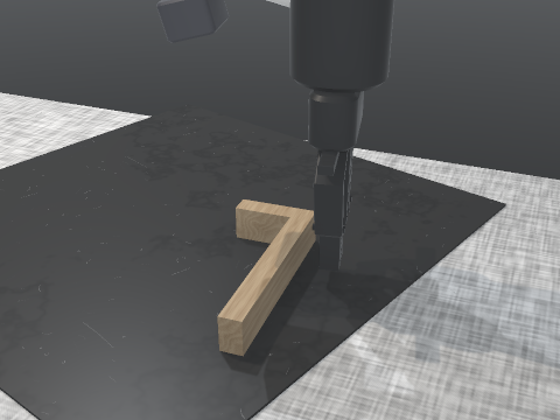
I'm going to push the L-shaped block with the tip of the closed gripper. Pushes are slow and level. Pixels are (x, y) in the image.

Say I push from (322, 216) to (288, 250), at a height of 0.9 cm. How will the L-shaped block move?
It slides along with almost no turn.
